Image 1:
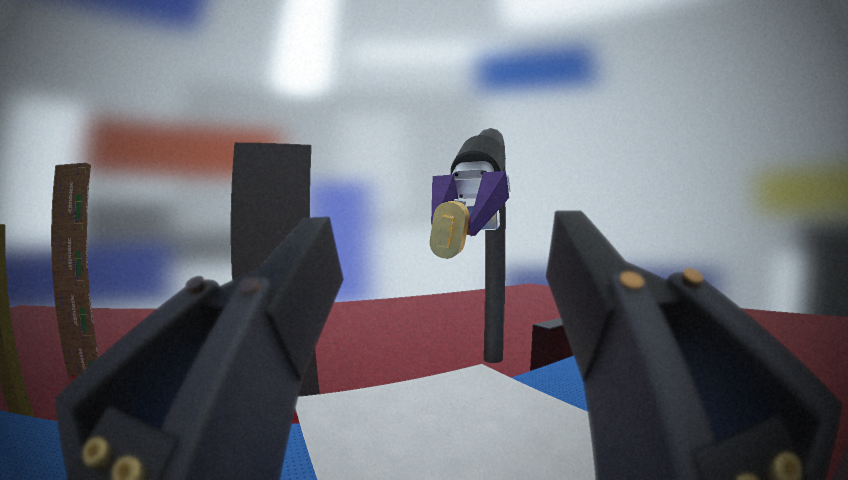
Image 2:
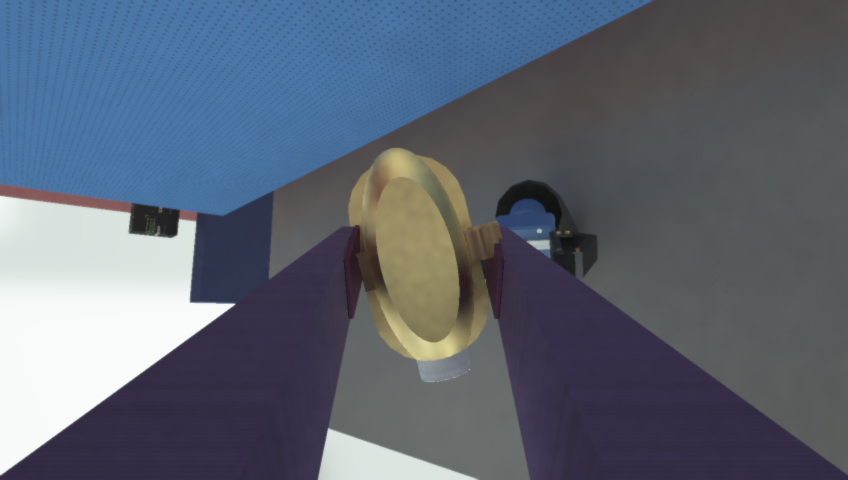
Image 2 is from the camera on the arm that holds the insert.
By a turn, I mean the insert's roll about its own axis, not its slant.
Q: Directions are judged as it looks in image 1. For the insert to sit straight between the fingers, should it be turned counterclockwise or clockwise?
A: Counterclockwise
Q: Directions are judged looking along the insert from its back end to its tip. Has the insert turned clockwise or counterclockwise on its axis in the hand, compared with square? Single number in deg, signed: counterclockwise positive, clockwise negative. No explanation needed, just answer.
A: 14
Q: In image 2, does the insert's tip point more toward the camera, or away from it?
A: Away
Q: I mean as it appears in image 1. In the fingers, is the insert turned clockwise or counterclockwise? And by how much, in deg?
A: Clockwise, 14°
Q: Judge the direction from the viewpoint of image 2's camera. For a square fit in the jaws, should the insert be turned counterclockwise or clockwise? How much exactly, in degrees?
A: Clockwise, 14°
